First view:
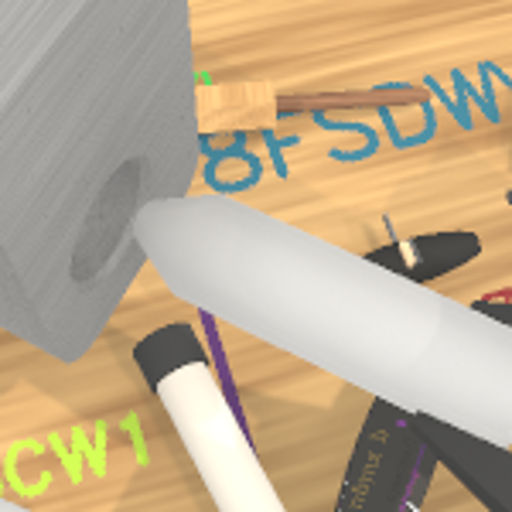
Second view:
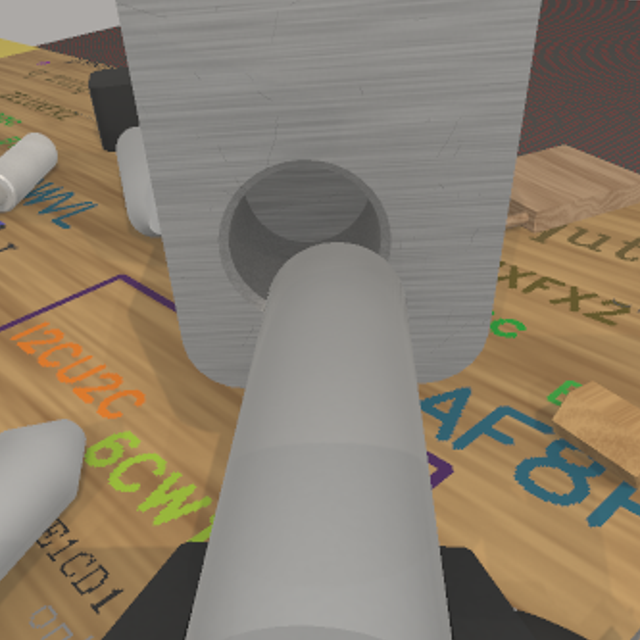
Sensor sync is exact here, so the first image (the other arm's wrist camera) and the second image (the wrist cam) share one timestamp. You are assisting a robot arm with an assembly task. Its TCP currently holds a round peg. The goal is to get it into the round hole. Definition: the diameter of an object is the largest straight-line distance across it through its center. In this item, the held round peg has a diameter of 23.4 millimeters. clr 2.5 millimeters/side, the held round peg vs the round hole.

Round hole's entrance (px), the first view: (112, 224)
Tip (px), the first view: (143, 218)
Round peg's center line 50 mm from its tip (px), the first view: (352, 318)
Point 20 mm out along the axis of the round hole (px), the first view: (195, 265)
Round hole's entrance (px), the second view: (304, 247)
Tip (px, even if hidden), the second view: (337, 276)
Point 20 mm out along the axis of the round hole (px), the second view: (301, 303)
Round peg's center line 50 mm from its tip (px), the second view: (329, 436)
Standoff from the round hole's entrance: 3.7 mm
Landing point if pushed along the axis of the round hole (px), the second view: (337, 266)
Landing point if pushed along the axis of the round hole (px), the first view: (129, 211)
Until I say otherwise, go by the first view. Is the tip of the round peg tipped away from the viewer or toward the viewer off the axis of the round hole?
Away
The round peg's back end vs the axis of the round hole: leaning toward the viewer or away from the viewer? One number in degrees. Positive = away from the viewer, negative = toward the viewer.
-5
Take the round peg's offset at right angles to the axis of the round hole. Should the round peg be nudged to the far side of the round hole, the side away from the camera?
No
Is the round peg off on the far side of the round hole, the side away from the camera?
Yes
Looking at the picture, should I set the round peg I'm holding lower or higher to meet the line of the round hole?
lower
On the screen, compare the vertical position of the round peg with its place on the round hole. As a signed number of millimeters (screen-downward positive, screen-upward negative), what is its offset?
-4.1 mm
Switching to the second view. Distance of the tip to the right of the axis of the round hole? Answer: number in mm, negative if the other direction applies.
6.2
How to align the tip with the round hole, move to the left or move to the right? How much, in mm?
Left, 6.2 mm
